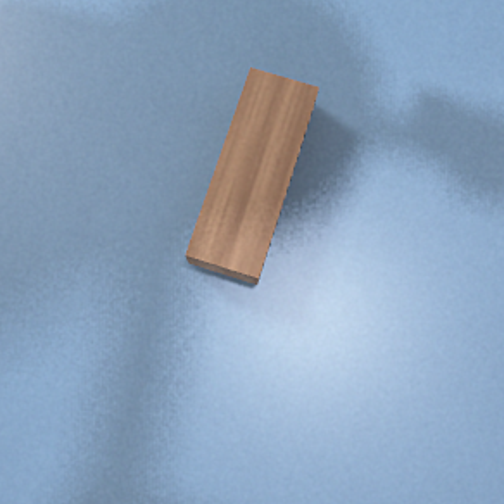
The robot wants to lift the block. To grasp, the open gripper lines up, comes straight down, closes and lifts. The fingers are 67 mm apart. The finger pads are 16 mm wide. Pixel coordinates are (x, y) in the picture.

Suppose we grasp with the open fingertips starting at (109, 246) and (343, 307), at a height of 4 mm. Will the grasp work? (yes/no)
yes
